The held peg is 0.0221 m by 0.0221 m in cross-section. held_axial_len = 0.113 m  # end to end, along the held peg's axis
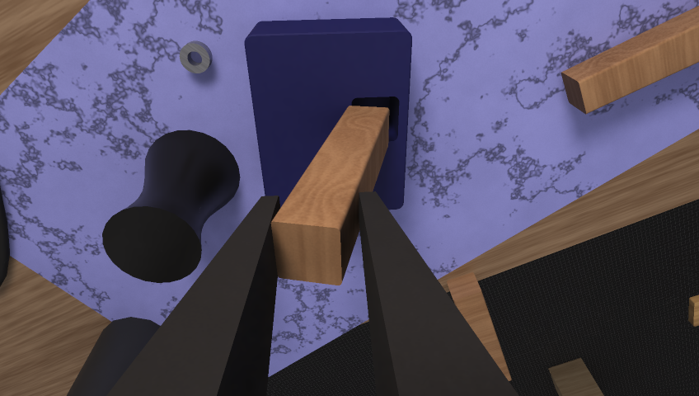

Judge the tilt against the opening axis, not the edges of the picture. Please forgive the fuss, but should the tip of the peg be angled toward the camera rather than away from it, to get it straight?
Yes
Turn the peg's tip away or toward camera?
toward
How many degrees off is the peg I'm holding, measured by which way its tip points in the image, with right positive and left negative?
14°
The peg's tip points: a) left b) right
b
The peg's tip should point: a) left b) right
a
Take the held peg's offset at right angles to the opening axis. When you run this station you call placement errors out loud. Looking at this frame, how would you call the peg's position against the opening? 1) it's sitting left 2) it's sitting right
1
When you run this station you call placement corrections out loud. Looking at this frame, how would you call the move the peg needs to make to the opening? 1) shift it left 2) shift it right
2
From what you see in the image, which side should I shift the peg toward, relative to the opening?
The right
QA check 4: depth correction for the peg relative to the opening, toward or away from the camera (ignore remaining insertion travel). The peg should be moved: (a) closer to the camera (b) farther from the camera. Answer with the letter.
a
